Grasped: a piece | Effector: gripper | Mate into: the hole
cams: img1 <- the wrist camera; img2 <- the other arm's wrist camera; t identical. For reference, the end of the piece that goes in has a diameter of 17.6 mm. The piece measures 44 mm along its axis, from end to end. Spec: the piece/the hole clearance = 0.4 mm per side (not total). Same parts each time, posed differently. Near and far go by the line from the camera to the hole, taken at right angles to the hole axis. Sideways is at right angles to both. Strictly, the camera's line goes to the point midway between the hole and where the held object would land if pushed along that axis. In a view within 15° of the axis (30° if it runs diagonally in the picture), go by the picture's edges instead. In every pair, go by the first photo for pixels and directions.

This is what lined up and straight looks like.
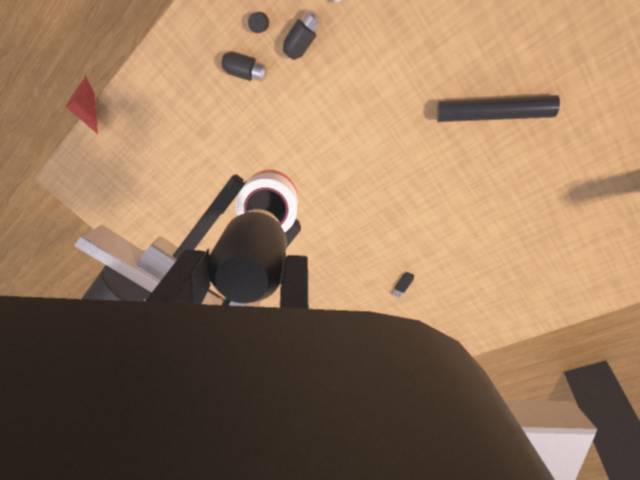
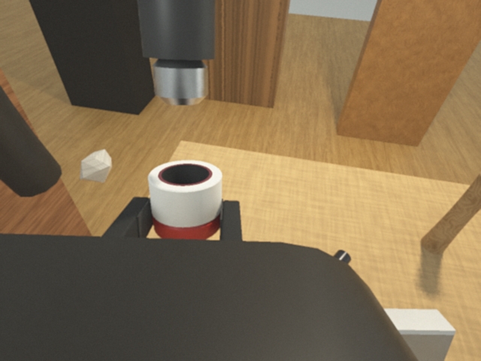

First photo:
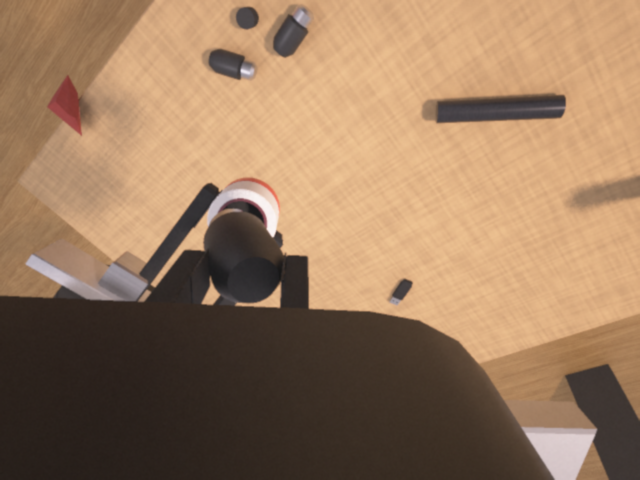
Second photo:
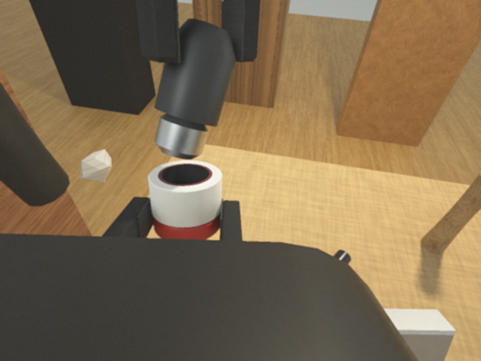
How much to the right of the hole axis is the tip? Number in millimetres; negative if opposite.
-2.8
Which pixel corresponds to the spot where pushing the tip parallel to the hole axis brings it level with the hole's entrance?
[234, 221]

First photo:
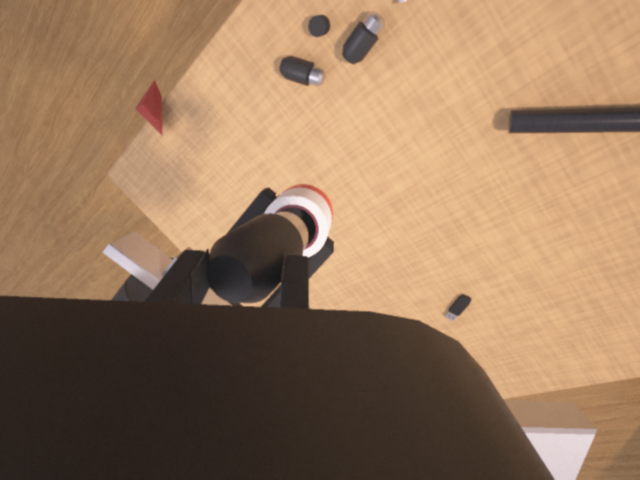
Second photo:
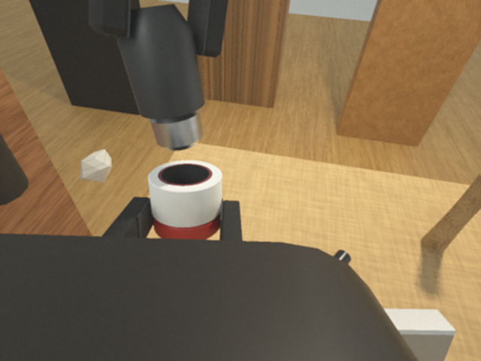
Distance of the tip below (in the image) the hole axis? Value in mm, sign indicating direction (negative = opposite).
-2.5
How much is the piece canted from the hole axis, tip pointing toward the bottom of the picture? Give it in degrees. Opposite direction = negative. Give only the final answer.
1
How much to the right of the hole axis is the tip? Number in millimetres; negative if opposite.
0.4
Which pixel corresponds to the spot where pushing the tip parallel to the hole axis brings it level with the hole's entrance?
[295, 222]

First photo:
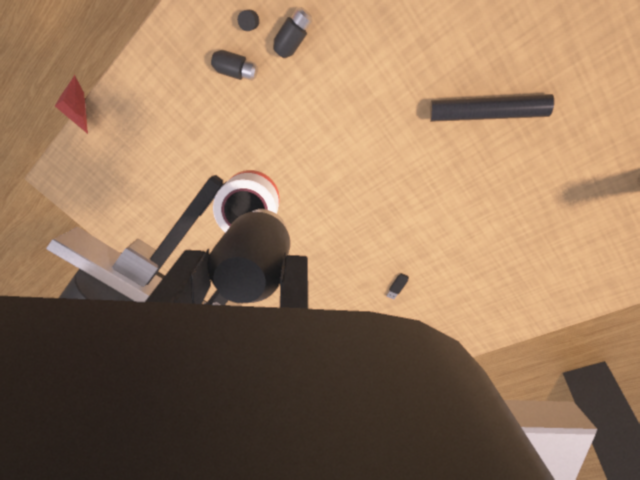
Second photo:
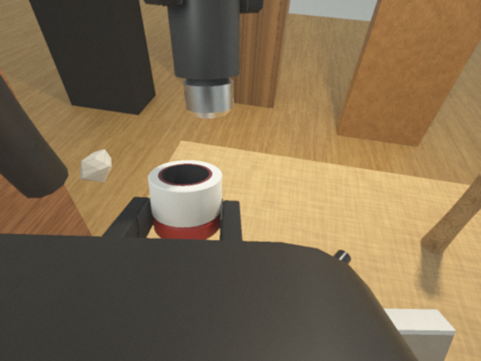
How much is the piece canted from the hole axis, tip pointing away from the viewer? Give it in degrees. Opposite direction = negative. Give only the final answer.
-2
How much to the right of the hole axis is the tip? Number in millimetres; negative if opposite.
10.5
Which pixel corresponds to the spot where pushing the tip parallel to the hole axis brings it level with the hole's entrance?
[270, 212]
